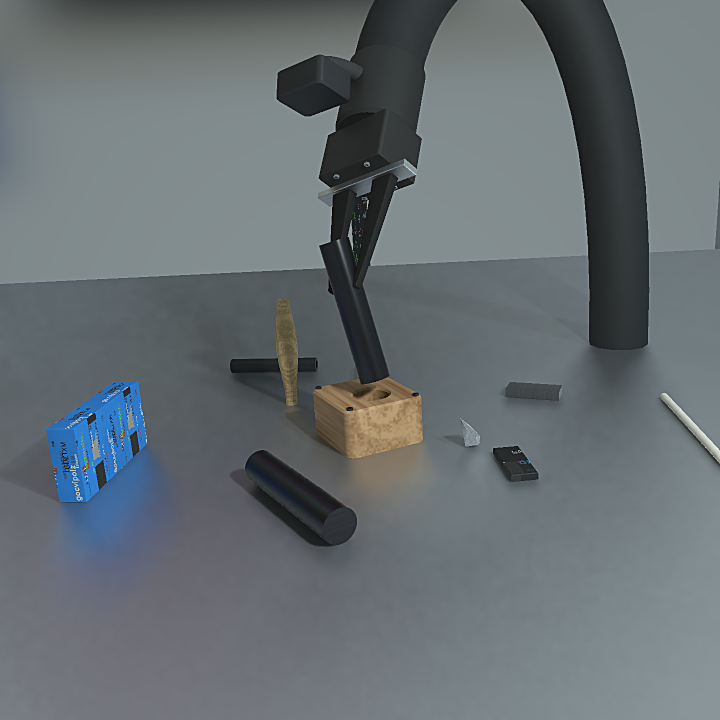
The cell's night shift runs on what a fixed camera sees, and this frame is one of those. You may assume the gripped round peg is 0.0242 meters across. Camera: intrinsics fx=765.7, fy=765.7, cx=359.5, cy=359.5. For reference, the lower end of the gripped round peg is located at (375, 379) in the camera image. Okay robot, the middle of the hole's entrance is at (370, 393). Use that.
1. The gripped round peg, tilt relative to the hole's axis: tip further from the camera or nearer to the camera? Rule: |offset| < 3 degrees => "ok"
nearer
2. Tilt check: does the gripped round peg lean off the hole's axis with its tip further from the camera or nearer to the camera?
nearer
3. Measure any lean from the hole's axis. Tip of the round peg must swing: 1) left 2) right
1
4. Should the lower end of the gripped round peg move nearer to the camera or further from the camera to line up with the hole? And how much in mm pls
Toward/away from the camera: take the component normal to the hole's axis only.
Hard to tell from this view: probably between 1.0 mm further and 12.0 mm further. A closer look or another angle would help.
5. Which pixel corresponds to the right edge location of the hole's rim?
(389, 392)
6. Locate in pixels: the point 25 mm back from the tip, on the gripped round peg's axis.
(366, 349)
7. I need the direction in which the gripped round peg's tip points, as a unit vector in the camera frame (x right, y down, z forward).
[0.29, 0.95, 0.13]
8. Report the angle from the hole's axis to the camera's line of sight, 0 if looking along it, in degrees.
71 degrees
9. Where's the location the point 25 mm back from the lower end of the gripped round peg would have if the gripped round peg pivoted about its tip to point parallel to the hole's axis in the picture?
(373, 348)
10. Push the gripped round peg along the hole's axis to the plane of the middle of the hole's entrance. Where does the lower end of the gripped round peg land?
(376, 395)
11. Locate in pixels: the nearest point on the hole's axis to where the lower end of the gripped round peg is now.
(369, 378)
